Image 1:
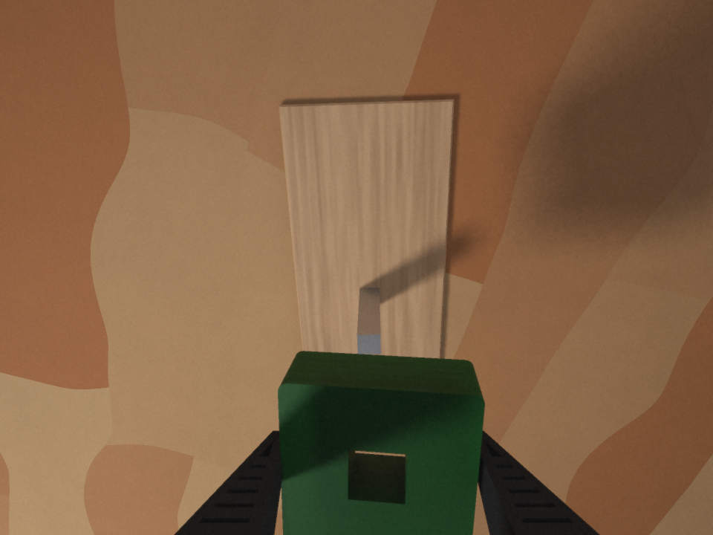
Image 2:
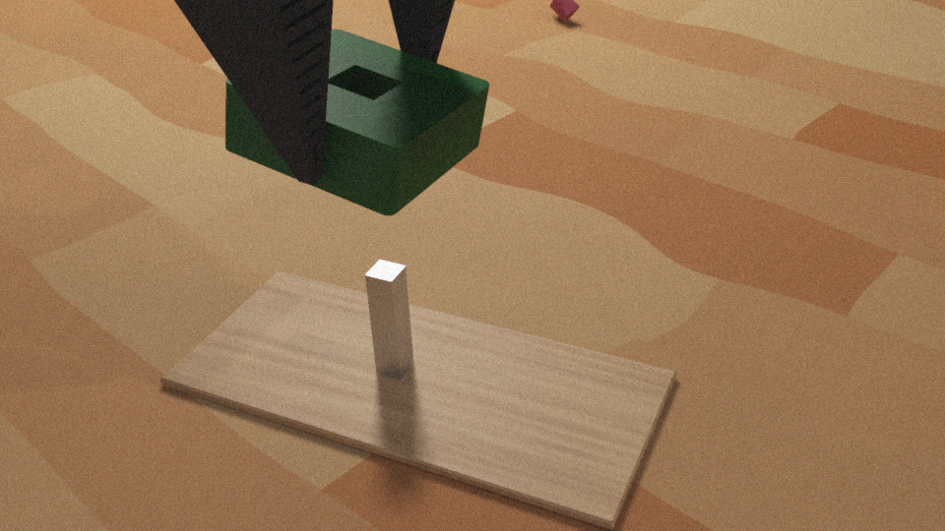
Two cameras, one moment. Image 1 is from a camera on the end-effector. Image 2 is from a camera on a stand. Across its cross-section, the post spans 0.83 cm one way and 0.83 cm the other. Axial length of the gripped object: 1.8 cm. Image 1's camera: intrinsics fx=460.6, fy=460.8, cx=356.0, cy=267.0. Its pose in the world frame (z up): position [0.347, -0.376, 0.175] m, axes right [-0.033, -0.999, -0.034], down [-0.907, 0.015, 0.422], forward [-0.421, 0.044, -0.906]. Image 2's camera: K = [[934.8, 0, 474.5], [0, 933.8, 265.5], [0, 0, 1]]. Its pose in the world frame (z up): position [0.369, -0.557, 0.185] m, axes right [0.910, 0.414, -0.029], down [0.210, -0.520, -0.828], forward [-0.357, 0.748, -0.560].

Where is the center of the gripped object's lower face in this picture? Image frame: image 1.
(380, 432)

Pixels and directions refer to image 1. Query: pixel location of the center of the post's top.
(369, 344)

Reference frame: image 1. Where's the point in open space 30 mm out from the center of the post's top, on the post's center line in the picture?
(368, 402)

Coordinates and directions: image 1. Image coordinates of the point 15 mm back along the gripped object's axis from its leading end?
(377, 469)

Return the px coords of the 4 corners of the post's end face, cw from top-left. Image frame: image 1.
(356, 334), (380, 334), (380, 354), (357, 354)

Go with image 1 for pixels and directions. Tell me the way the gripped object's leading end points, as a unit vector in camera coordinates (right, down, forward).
[0.10, -0.26, 0.96]

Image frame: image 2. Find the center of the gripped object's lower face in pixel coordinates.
(357, 146)

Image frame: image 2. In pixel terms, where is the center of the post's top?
(385, 270)

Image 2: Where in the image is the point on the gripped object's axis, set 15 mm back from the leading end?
(363, 92)

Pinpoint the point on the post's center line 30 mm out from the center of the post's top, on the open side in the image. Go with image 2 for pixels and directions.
(376, 175)

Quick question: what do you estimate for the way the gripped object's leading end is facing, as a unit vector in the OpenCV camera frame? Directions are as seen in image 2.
[-0.16, 0.81, 0.56]

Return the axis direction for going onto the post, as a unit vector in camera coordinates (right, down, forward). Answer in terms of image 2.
[0.03, 0.83, 0.56]

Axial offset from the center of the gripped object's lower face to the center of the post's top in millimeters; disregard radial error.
40 mm

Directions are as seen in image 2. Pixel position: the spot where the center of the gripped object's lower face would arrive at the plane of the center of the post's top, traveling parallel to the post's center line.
(371, 275)

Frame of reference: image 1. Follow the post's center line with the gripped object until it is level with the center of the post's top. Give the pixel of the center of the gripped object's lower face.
(379, 349)

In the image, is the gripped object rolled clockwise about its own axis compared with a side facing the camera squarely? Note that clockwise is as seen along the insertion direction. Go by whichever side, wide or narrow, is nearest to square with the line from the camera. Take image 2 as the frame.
Yes

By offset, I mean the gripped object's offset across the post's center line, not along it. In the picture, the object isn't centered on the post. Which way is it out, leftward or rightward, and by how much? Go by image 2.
Leftward, 4 mm

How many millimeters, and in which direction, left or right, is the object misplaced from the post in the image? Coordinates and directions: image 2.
4 mm, left

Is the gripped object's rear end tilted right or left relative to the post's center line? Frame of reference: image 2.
Right

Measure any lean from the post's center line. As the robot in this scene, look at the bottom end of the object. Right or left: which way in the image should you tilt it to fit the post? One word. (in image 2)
right

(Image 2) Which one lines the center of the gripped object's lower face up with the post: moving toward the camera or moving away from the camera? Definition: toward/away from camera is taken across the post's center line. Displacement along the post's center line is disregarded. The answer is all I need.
Away

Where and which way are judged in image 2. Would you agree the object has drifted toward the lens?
Yes

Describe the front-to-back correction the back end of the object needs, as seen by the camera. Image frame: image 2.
Leaning away from the camera

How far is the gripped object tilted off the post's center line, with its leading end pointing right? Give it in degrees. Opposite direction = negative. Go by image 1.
+4

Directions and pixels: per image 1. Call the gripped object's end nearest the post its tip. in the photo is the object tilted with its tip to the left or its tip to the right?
right
